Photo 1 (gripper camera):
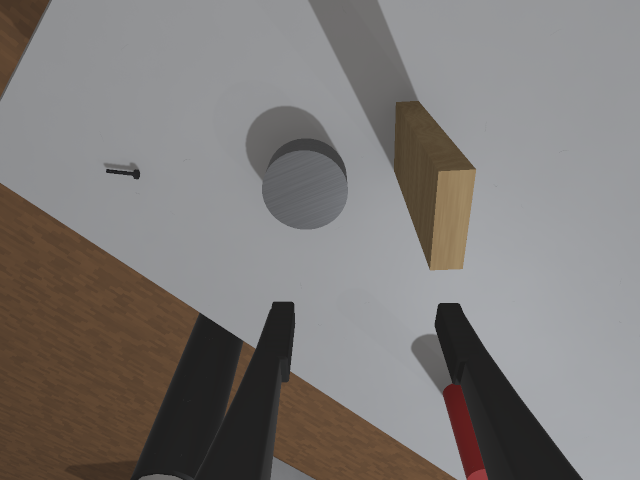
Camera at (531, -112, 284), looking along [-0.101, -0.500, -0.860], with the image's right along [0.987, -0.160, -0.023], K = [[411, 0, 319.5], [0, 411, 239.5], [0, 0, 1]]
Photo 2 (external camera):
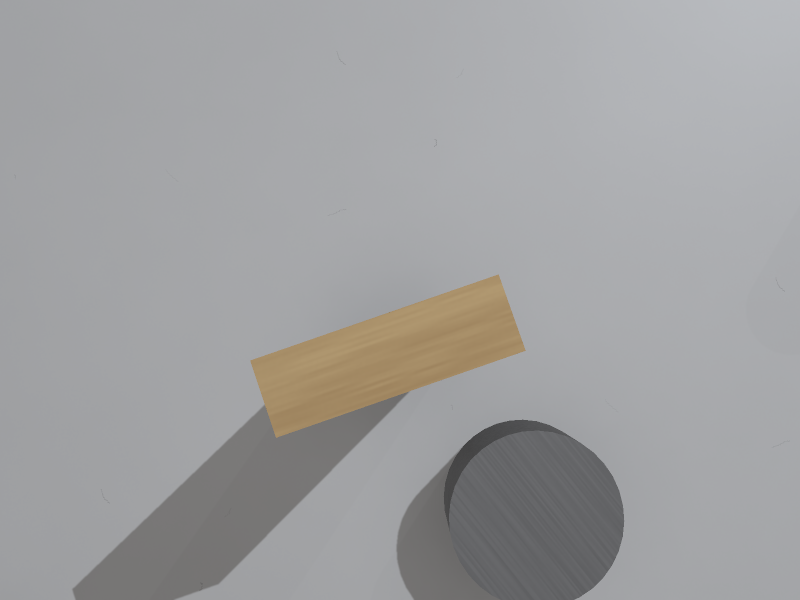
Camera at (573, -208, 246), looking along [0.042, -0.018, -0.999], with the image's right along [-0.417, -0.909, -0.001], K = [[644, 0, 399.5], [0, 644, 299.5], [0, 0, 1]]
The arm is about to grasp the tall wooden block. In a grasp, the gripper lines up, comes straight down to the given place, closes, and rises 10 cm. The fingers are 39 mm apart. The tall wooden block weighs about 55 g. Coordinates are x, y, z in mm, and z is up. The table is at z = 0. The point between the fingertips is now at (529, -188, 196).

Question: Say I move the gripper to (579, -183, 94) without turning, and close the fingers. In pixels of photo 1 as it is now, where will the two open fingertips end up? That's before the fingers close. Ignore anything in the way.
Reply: (411, 149) and (494, 149)

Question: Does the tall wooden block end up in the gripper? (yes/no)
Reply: yes

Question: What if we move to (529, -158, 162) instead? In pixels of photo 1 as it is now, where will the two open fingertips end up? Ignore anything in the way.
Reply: (284, 166) and (409, 166)

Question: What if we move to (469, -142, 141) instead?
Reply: (115, 127) and (225, 127)

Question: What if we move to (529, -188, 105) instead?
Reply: (309, 184) and (392, 184)
